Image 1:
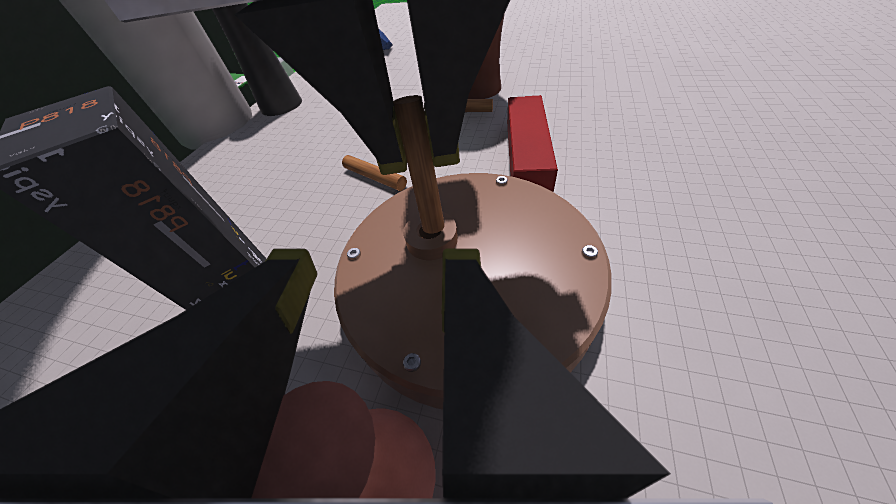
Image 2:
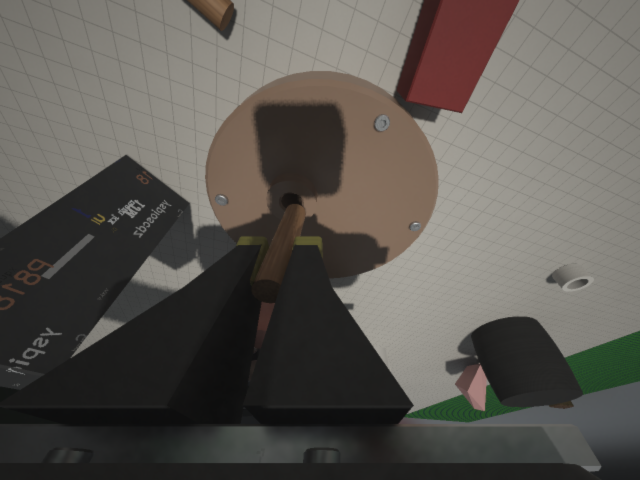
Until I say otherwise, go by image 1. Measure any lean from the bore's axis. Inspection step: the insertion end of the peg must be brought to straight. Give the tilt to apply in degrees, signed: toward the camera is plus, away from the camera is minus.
-11°
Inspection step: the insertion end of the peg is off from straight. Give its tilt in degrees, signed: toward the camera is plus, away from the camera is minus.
11°
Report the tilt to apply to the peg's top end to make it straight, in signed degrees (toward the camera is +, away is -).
+11°
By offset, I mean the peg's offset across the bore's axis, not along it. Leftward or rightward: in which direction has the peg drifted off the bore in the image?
Rightward
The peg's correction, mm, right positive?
-1.9 mm
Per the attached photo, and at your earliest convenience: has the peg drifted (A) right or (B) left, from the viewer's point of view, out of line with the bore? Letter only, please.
A
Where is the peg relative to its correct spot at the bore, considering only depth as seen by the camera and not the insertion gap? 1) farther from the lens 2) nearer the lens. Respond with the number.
2
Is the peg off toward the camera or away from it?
toward
